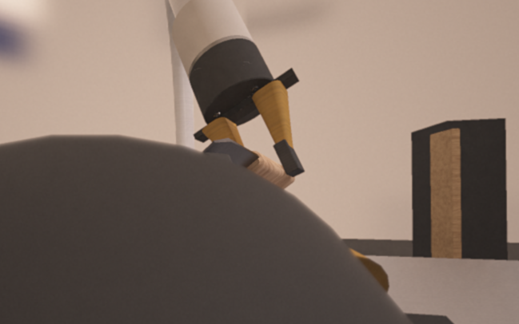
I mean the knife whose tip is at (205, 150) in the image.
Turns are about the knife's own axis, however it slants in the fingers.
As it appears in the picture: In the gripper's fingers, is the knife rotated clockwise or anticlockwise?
Anticlockwise
